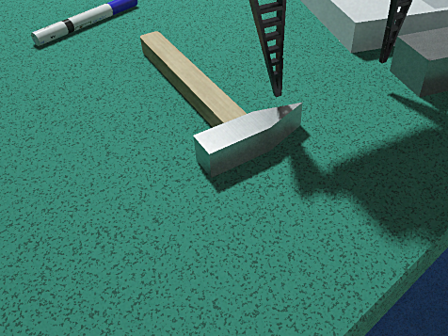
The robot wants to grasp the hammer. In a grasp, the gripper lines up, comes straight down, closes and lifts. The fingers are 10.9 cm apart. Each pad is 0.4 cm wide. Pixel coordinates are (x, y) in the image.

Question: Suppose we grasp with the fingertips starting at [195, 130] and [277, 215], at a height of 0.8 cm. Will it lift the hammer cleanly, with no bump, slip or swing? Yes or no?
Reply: Yes
